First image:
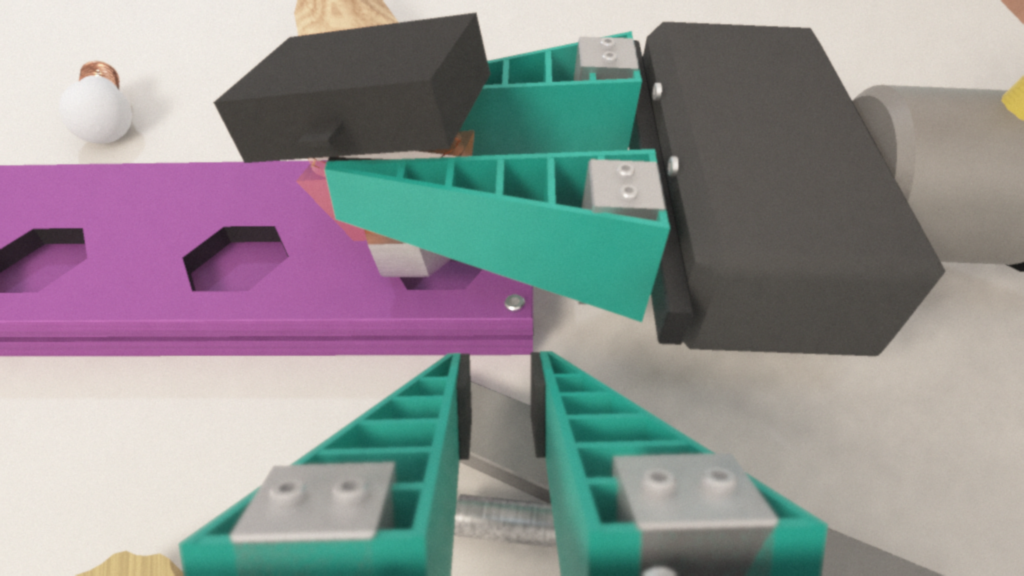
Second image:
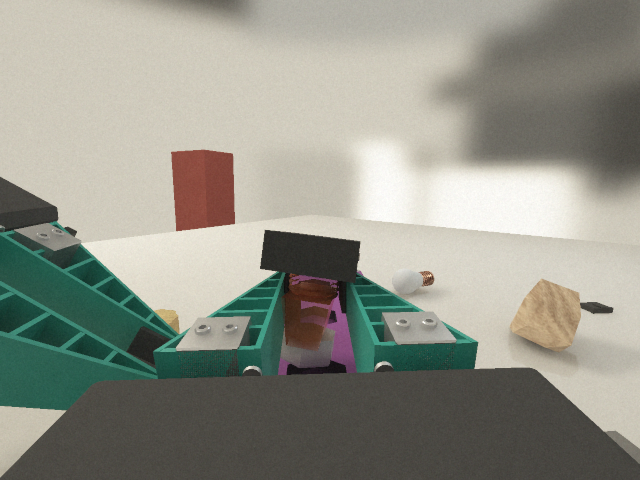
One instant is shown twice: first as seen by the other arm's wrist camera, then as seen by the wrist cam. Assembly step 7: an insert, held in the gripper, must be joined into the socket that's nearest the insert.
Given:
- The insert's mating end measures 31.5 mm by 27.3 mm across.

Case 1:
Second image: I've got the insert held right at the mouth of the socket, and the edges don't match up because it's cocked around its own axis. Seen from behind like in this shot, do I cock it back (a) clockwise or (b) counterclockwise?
b
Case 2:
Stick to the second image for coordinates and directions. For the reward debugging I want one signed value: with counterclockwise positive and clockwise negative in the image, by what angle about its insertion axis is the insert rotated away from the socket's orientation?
-10°
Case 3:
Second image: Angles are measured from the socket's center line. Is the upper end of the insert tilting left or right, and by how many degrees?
Right, 6 degrees
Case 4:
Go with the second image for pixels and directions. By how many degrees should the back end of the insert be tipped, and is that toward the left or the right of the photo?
6°, toward the left.
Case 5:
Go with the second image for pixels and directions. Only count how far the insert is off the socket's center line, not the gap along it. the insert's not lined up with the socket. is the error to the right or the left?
to the left
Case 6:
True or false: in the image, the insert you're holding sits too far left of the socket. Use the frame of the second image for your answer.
True
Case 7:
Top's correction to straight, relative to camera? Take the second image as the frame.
9° toward the camera.
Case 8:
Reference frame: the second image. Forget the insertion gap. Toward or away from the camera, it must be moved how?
Toward the camera
